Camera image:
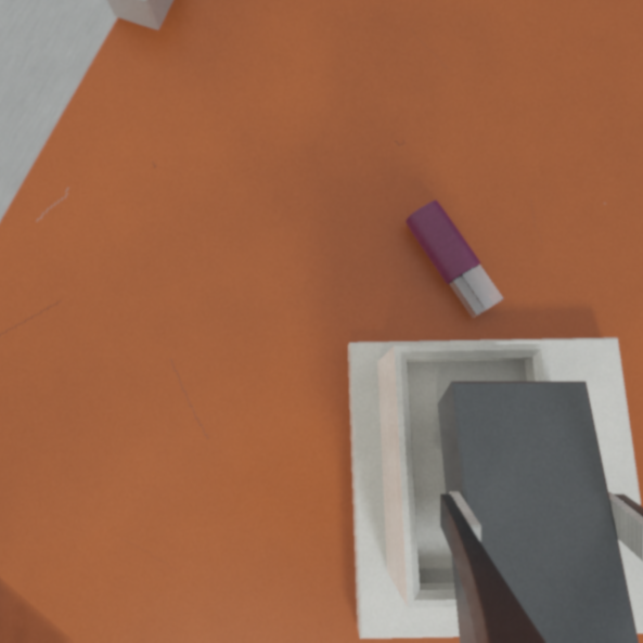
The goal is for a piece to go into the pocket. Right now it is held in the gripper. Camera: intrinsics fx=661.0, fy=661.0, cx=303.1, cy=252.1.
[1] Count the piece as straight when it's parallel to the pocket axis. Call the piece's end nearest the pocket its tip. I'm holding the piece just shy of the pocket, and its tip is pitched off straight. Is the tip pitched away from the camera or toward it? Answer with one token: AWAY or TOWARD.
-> AWAY
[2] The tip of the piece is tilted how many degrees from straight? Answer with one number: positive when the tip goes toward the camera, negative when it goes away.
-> -4°
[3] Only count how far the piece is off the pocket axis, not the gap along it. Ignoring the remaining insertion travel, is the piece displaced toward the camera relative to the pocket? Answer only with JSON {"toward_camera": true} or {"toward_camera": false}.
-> {"toward_camera": false}
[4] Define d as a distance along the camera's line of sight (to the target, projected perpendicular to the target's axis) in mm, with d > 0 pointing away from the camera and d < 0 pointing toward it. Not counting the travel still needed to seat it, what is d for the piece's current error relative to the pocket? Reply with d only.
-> 8.6
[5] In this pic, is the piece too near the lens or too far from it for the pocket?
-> Too far
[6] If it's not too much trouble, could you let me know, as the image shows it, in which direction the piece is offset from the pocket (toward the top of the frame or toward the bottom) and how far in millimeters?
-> Toward the bottom of the frame, 8.5 mm
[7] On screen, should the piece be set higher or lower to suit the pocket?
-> higher
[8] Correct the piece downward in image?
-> No
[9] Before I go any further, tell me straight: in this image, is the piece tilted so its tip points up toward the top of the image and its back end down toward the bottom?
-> No
